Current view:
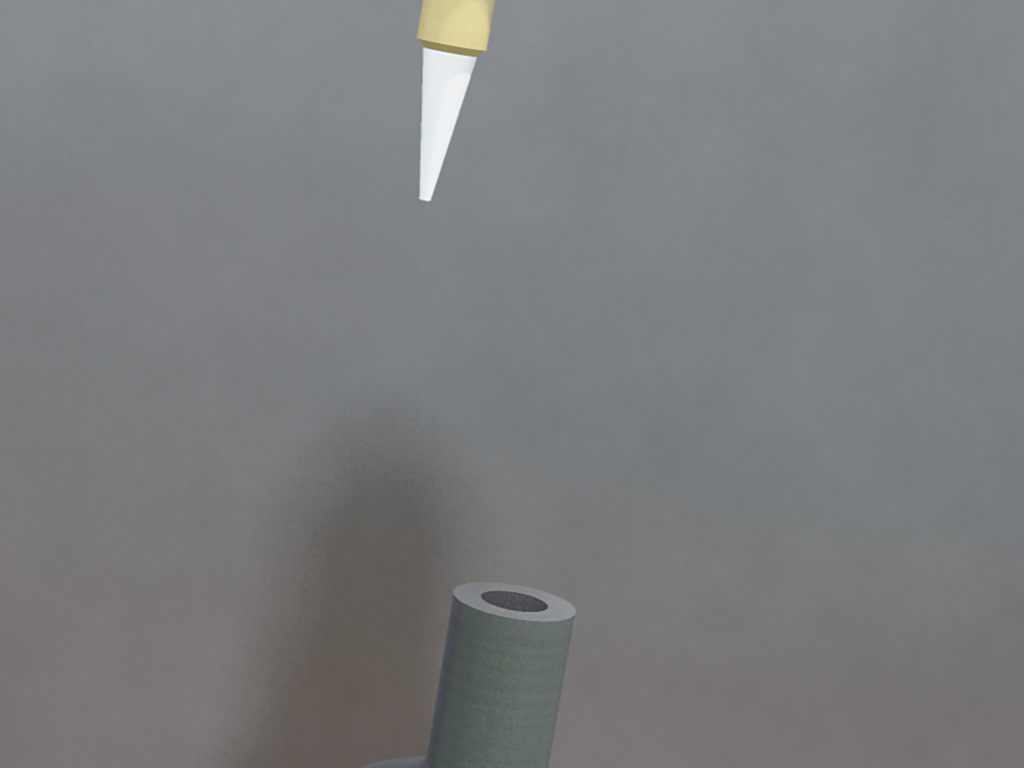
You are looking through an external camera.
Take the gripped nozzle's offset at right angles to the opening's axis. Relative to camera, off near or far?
Far
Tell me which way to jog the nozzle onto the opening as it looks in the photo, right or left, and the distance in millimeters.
Right, 17.6 millimeters
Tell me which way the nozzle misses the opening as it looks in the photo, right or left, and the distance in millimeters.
Left, 17.6 millimeters
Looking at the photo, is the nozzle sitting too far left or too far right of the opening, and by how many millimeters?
Too far left, 17.6 mm
